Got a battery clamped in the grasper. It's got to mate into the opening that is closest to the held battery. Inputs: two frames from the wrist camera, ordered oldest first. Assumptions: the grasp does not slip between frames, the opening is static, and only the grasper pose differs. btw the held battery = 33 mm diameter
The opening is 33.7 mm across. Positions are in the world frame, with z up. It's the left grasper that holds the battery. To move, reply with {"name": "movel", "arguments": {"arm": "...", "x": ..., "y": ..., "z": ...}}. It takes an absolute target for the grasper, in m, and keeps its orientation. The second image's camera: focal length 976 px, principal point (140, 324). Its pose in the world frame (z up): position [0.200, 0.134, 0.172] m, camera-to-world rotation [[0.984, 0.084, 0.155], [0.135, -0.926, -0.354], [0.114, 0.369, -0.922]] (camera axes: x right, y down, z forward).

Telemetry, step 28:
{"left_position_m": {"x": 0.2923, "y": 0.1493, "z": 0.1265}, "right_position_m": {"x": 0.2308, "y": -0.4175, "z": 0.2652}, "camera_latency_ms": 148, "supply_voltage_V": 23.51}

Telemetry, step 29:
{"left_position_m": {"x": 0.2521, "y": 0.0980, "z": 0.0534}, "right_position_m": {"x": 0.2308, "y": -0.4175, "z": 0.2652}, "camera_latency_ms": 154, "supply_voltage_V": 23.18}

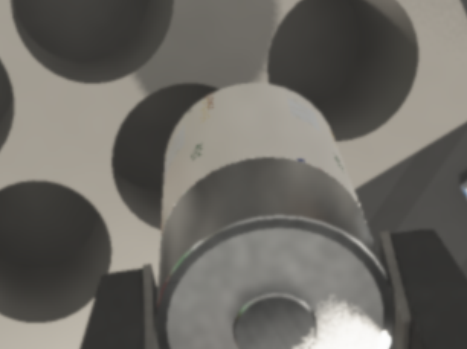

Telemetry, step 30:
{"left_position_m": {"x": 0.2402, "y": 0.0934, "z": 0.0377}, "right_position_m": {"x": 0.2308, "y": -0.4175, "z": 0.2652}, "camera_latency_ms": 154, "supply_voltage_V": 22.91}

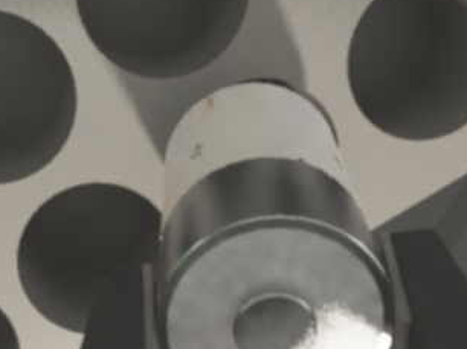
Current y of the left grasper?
0.0934 m
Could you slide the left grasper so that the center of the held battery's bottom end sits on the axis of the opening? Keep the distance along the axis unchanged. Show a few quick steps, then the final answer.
Now at {"x": 0.2402, "y": 0.0934, "z": 0.0377}
Move by {"x": 0.0050, "y": -0.0011, "z": 0.0000}
x: 0.2402 + 0.0050 = 0.2452
y: 0.0934 - 0.0011 = 0.0923
z: 0.0377 + 0.0000 = 0.0377
Answer: {"name": "movel", "arguments": {"arm": "left", "x": 0.2452, "y": 0.0923, "z": 0.0377}}
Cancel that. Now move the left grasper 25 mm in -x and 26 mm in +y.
{"name": "movel", "arguments": {"arm": "left", "x": 0.2152, "y": 0.1194, "z": 0.0377}}
